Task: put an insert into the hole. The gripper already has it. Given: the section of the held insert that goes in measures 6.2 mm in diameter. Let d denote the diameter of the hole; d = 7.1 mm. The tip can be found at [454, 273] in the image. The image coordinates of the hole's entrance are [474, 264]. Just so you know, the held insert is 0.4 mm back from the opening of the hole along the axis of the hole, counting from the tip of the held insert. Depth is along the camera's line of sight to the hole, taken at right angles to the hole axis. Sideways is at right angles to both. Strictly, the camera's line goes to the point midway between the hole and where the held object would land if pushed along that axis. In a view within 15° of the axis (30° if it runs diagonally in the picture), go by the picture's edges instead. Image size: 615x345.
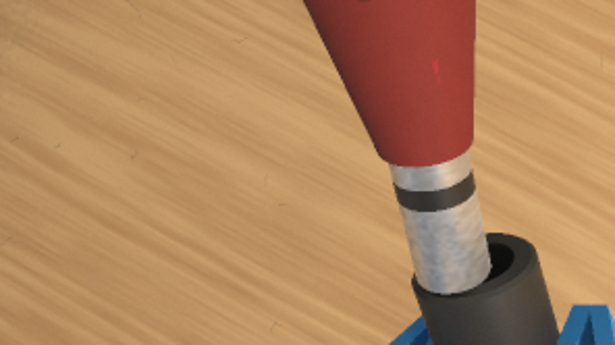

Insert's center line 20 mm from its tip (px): [410, 73]
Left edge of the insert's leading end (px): [417, 281]
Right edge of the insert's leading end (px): [491, 264]
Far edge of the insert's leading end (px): [448, 254]
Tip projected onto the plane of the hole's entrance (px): [456, 277]
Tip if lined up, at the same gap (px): [472, 260]

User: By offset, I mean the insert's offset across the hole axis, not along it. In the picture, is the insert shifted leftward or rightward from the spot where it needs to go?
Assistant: It's shifted leftward.

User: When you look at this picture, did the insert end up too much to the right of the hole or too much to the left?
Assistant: left

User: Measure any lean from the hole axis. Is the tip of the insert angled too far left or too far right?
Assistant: Too far left
